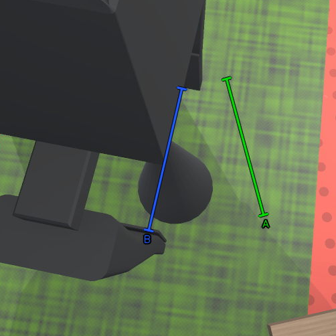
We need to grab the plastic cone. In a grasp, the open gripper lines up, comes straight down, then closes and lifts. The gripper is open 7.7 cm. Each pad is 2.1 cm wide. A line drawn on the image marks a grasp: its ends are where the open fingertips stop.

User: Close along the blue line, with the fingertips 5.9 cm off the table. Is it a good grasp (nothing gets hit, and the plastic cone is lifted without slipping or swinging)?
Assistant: Yes.
